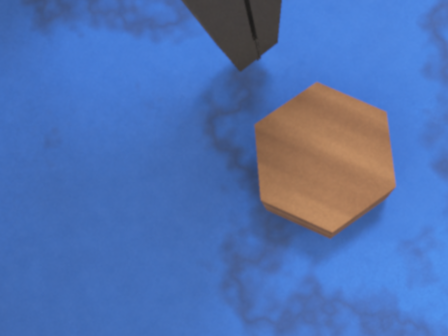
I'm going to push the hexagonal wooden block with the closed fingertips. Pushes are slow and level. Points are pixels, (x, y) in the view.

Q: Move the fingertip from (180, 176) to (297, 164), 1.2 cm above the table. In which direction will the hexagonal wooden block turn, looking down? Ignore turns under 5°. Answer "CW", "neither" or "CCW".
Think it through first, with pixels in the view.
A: In the view, it goes mostly right.
The center of mass is at (323, 163).
The push's line passes through the center of mass.
Pushing right, through the center of mass, slides it with almost no turn.
Answer: neither
